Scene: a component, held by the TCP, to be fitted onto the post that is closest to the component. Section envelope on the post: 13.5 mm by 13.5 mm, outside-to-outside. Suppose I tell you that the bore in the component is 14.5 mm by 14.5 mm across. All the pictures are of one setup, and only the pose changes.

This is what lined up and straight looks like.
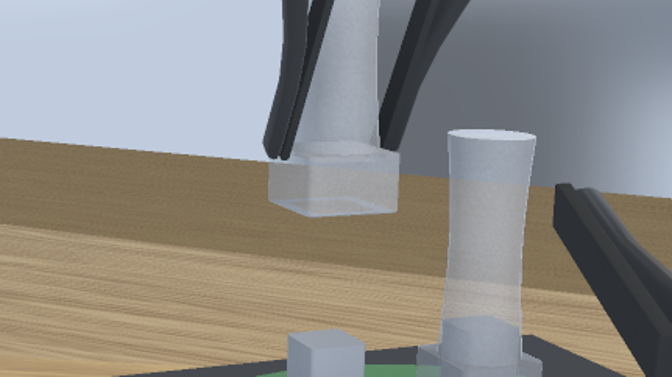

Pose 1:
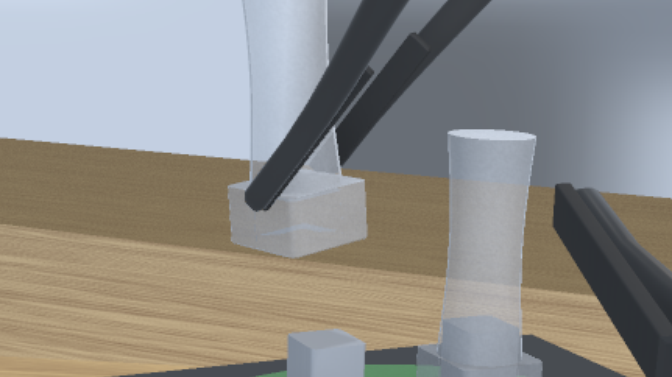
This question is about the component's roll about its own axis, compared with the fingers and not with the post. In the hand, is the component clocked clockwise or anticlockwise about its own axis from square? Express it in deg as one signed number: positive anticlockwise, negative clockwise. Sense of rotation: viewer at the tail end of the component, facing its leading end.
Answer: -17

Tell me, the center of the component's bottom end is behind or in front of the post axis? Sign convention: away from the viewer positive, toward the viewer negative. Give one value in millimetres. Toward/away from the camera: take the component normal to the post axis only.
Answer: -3.4

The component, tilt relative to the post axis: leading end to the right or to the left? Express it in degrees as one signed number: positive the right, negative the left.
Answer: 5

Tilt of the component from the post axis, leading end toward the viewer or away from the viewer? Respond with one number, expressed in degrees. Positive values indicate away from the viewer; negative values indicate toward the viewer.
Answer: 3

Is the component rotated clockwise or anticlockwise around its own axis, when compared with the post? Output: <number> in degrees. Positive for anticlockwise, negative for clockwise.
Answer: 15

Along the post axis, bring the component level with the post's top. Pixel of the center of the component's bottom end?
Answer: (295, 341)

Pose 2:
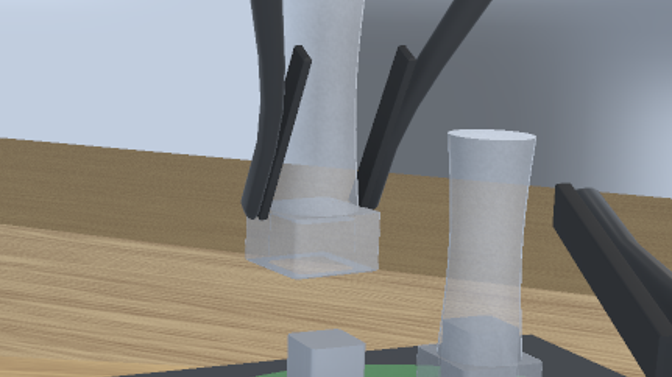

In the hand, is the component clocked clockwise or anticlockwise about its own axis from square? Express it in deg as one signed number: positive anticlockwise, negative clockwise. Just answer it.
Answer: 7

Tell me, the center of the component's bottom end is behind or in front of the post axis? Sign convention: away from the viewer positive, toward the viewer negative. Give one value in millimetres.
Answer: -2.3

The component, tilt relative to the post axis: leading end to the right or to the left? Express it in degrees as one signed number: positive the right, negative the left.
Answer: 0

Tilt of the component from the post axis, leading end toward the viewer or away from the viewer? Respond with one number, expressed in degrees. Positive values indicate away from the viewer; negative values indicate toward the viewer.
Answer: 0

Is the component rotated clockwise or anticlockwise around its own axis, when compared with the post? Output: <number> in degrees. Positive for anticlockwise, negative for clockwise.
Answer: 7

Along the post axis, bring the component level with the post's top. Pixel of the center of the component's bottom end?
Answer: (308, 341)

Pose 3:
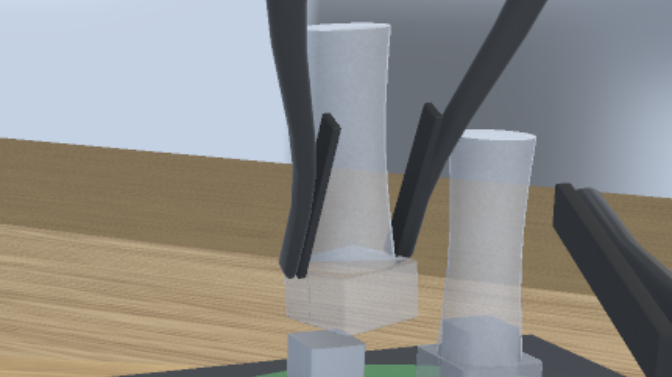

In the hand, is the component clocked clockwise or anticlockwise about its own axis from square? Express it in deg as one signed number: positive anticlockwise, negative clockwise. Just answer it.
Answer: 14

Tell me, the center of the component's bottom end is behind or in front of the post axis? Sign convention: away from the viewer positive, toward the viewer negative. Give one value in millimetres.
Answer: 3.2

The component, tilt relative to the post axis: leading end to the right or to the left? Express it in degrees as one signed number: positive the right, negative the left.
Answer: 4

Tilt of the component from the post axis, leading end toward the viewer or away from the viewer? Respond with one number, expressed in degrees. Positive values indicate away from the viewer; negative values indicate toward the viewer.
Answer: 2

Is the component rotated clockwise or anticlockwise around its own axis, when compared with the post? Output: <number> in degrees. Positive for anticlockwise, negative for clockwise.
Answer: 14

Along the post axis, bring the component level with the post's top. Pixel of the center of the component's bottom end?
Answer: (350, 336)

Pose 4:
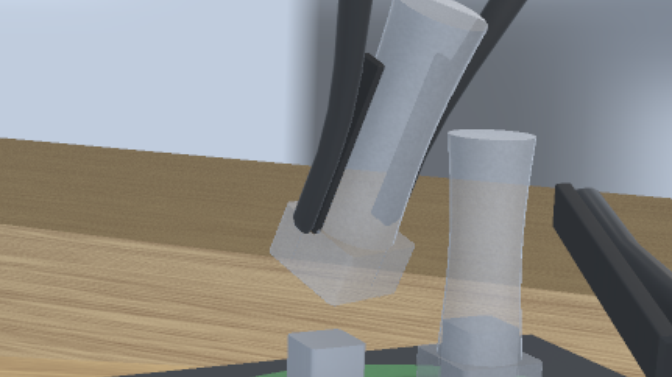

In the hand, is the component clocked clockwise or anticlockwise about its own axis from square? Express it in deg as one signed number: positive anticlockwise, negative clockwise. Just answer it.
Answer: 4

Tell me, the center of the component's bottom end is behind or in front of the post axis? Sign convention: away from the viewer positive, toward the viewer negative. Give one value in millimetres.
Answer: 2.5

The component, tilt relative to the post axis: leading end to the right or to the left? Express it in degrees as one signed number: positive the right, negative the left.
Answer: -18

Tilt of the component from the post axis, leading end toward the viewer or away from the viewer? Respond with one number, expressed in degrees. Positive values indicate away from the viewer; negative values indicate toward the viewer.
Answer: 15

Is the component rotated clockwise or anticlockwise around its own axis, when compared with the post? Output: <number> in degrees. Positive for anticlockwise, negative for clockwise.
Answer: 21

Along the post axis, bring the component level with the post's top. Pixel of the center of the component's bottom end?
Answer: (329, 336)

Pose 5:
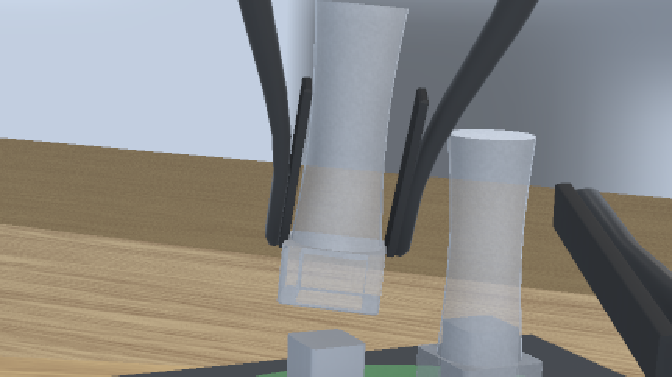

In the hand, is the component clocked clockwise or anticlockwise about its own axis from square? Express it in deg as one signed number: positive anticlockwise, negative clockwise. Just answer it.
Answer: -10

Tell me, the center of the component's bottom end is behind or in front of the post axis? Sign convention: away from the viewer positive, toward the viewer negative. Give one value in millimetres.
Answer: -1.5

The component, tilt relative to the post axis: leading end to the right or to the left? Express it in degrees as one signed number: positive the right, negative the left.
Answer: -4

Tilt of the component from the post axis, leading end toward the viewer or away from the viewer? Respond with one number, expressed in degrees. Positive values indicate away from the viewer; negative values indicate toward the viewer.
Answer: -2

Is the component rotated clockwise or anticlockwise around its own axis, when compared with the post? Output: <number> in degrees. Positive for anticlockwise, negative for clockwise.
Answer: -31

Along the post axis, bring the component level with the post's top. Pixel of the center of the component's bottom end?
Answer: (328, 340)

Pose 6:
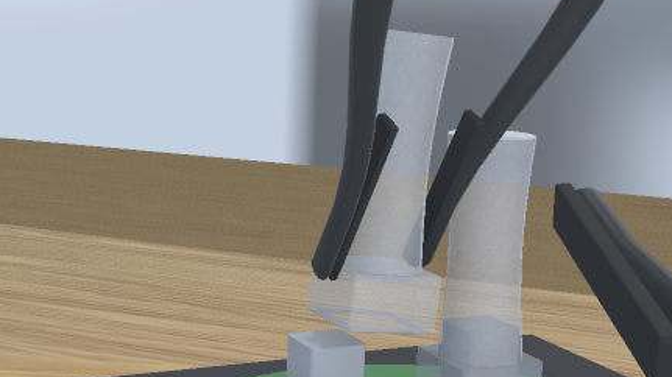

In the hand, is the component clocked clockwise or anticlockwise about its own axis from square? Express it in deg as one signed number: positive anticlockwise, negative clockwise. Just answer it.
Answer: -9

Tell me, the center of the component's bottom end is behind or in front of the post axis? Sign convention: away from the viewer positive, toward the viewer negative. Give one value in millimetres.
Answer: 3.1

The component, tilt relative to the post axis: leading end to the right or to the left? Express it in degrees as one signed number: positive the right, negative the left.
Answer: -5

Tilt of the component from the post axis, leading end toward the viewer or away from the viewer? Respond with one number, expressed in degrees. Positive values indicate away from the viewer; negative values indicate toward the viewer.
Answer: -3

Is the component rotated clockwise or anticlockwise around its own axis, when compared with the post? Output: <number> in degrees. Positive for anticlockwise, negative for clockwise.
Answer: 0

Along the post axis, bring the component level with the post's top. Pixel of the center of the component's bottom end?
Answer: (368, 337)

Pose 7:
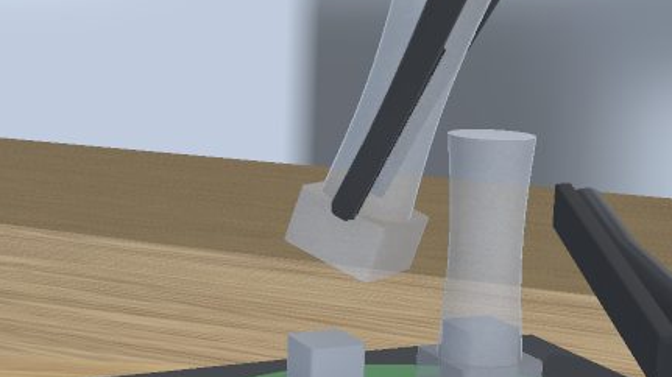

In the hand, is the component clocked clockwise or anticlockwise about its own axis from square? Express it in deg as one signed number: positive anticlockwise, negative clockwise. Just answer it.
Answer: -13

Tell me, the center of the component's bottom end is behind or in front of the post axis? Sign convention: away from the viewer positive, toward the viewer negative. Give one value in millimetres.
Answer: -2.2

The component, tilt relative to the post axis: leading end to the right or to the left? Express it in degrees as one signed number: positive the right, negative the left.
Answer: -17

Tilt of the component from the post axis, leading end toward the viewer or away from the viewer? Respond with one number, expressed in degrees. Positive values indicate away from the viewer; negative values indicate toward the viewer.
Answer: 7

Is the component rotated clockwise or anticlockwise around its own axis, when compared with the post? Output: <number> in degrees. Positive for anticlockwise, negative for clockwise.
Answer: 33

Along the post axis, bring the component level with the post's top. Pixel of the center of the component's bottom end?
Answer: (343, 342)
